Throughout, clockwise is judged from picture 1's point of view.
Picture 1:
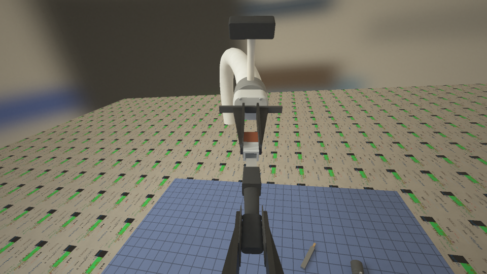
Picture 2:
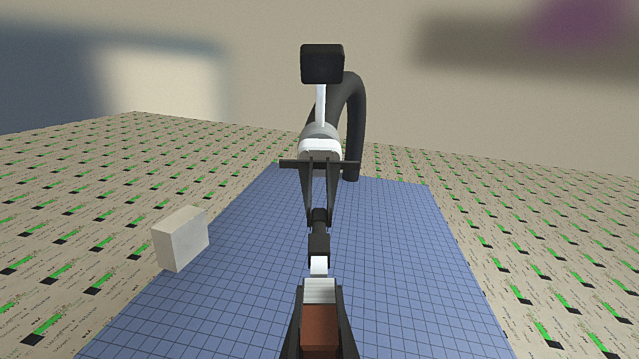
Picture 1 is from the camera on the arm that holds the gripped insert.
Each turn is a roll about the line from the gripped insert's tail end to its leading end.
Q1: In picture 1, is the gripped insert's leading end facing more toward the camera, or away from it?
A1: Away
